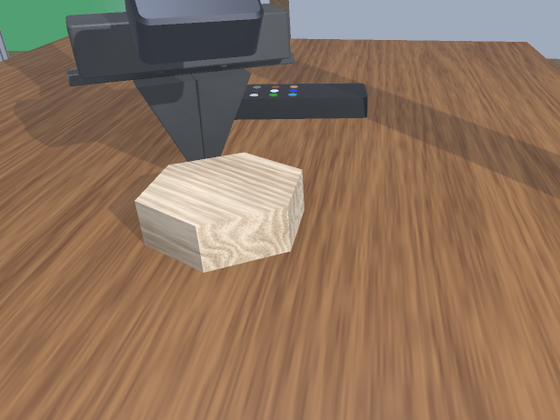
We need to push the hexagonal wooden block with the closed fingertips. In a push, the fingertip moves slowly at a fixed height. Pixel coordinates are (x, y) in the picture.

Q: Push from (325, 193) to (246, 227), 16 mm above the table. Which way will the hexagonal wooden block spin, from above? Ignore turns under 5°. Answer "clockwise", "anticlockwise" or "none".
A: clockwise
